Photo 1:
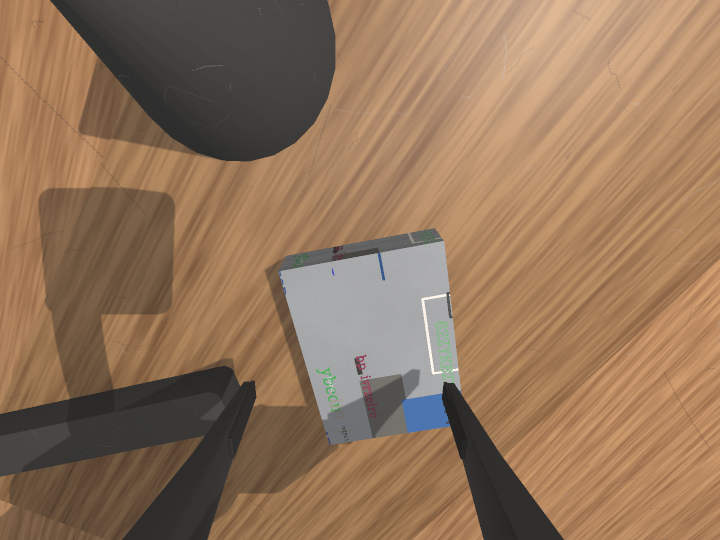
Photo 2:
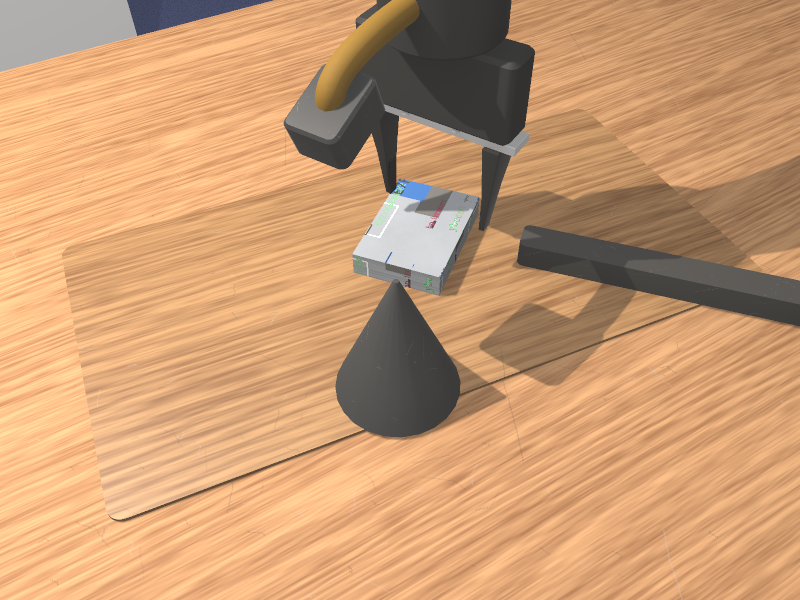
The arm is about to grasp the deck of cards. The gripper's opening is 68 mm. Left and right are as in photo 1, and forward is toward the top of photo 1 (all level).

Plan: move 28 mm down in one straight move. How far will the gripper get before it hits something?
About 17 mm
